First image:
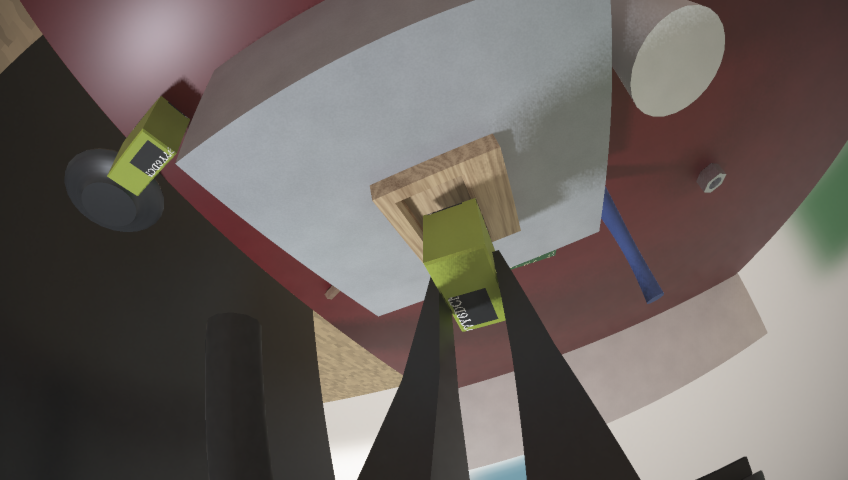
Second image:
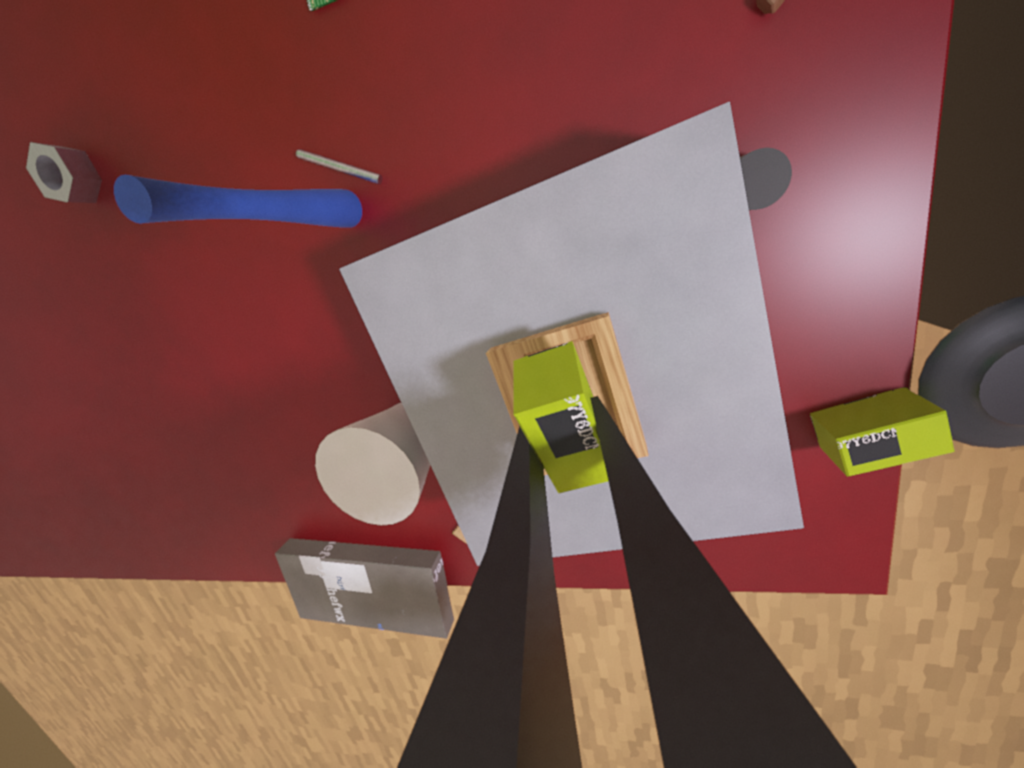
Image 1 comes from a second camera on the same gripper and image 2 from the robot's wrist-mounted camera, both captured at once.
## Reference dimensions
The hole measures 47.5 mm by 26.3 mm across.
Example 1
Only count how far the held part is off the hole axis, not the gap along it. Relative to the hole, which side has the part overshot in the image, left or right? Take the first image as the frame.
Right

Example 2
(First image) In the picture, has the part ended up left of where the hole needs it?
No

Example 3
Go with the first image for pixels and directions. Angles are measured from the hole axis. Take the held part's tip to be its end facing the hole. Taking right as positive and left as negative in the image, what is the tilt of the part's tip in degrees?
7°

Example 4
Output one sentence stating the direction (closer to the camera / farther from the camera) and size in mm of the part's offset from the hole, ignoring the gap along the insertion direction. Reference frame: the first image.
The part is 8.2 mm farther from the camera.

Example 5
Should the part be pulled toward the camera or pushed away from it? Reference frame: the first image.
pulled

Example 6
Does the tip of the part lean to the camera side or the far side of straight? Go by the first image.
It leans to the far side, by 20°.

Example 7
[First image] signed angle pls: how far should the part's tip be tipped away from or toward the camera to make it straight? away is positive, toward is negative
-20°
